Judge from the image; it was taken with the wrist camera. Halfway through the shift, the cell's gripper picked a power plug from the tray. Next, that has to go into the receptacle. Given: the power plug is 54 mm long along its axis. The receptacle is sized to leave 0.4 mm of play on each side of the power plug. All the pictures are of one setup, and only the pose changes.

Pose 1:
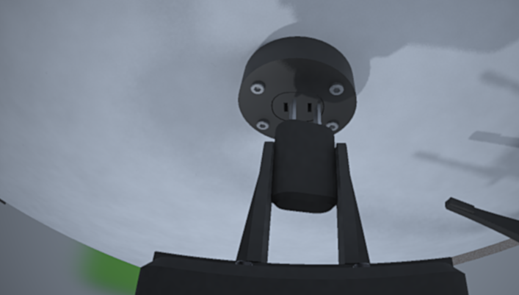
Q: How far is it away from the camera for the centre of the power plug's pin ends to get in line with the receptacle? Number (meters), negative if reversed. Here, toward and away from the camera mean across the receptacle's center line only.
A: 0.0068

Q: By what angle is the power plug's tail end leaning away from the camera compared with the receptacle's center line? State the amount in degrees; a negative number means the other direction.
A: 5

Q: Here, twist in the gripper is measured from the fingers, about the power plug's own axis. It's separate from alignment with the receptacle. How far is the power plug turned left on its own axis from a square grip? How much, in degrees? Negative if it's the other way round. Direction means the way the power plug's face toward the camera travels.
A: -18

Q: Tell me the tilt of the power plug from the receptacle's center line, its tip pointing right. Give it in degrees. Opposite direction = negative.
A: -1

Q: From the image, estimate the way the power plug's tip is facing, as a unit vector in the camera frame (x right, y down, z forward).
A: [0.00, -0.83, 0.56]

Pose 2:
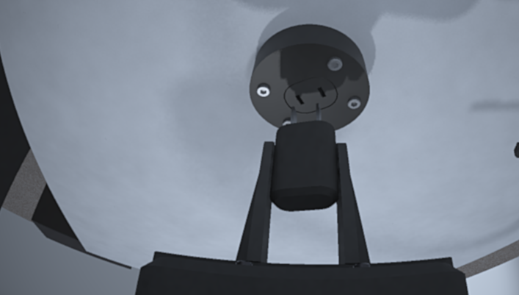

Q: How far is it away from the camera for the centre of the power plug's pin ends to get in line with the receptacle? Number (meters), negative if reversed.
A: -0.0025

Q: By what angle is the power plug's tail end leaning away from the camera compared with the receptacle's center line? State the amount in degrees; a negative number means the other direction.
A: 0

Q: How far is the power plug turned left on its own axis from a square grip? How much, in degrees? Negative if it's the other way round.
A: 12

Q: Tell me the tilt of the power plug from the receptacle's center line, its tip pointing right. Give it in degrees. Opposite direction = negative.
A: 0

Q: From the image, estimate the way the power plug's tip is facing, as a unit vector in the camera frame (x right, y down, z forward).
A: [0.02, -0.76, 0.65]

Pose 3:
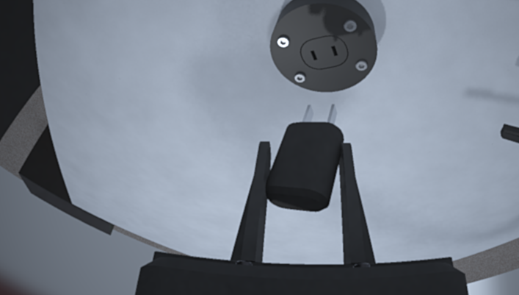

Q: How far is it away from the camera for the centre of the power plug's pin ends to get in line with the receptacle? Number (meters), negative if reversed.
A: -0.0074

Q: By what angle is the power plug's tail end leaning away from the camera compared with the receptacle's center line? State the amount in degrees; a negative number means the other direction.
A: 2

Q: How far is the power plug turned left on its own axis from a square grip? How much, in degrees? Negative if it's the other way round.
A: 17

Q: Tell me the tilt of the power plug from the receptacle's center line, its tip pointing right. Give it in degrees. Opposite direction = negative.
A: 8

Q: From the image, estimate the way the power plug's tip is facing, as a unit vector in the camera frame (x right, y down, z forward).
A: [0.25, -0.76, 0.60]

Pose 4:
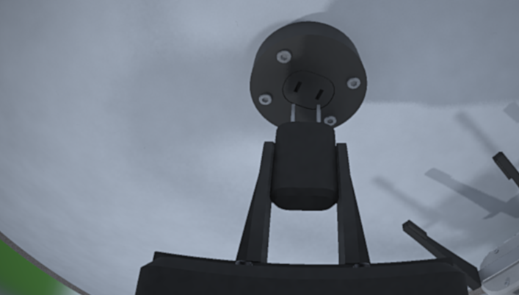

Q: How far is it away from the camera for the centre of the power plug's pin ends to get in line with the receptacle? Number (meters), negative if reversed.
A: -0.0033

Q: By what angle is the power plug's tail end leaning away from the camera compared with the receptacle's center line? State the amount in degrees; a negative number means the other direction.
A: 7

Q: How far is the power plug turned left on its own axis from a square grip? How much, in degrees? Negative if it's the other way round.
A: 0

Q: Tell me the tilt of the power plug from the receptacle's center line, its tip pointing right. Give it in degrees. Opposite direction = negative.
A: 3

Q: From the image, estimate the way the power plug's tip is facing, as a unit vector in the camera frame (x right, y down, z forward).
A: [0.02, -0.76, 0.65]

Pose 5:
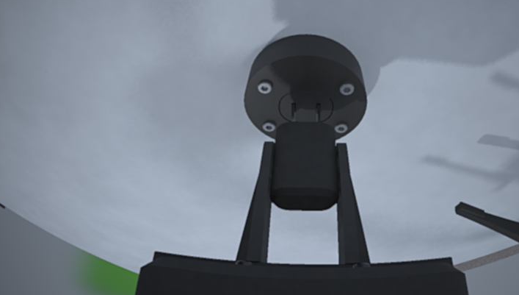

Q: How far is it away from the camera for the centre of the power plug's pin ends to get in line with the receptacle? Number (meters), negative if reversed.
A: 0.0000

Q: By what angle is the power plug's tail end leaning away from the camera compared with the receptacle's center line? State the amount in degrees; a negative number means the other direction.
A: 0

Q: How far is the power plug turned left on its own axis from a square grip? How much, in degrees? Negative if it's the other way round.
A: 0

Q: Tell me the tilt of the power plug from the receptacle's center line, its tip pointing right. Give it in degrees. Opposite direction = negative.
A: 0

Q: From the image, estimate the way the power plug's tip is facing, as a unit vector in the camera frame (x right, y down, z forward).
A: [0.02, -0.76, 0.65]

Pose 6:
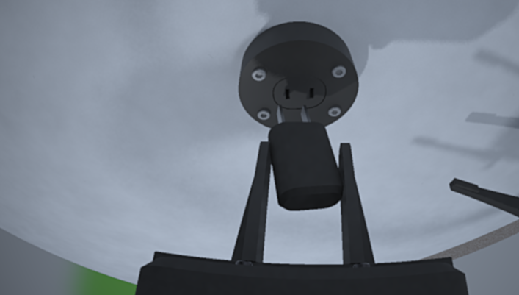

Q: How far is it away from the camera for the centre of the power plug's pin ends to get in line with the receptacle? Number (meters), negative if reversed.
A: -0.0030

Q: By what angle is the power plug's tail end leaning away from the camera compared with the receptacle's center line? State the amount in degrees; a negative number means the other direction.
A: 0

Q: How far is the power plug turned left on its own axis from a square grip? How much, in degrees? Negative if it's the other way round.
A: -11

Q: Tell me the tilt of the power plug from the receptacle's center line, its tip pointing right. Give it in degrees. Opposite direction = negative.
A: -7

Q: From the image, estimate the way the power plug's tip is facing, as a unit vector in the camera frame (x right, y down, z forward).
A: [-0.19, -0.75, 0.63]
